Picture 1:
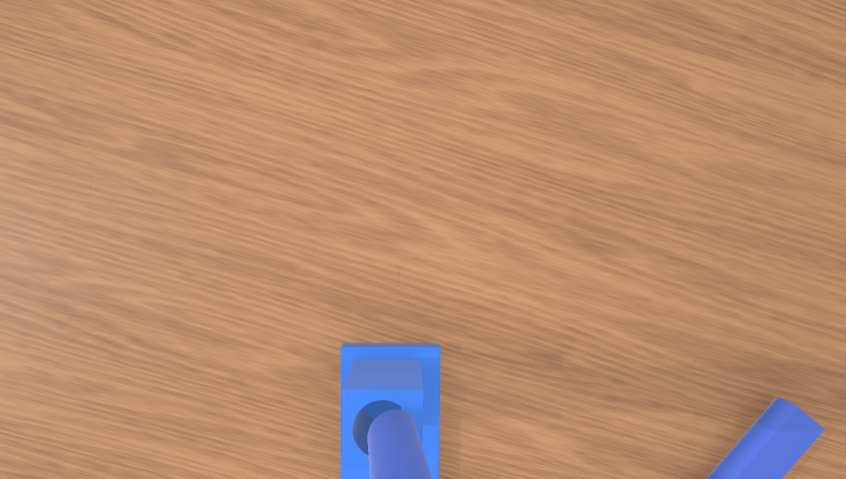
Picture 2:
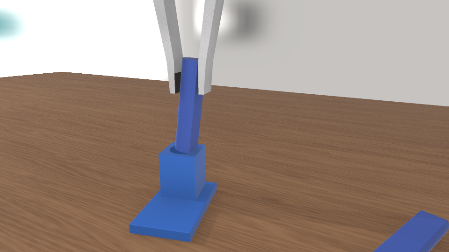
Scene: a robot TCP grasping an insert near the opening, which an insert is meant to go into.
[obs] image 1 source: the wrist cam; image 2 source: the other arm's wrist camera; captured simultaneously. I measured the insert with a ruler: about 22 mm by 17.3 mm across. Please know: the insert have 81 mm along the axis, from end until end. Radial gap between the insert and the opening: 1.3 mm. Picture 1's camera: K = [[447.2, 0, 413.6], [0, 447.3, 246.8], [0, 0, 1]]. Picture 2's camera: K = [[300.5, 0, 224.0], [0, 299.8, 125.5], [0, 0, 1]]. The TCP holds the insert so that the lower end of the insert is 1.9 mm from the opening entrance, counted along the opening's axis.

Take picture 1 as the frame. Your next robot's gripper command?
Swing the insert's tail end 7° left, pivoting on its leading end. Roll it 7° counterclockwise, as seen from its tail end. Shift the insert 5.2 mm left and 1.4 mm closer to the camera. Then guide it straight in.
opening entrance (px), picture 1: (382, 429)
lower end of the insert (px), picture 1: (394, 436)
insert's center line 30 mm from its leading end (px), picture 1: (402, 477)
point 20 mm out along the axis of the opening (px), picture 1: (379, 454)
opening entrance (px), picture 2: (182, 149)
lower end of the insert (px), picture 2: (187, 148)
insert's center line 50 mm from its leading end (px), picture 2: (192, 94)
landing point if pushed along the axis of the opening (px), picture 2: (187, 150)
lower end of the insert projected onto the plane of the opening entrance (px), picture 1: (394, 433)
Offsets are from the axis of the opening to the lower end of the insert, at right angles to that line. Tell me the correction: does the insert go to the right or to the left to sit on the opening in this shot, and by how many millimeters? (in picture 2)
To the left, 4.2 millimeters
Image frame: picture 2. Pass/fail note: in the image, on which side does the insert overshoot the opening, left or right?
Right
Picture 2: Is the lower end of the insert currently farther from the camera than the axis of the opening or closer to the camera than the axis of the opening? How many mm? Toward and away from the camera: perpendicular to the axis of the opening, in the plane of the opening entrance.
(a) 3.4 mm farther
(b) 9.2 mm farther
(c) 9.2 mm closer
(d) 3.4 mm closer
d
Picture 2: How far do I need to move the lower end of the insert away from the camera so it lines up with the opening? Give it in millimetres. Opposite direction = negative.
3.4
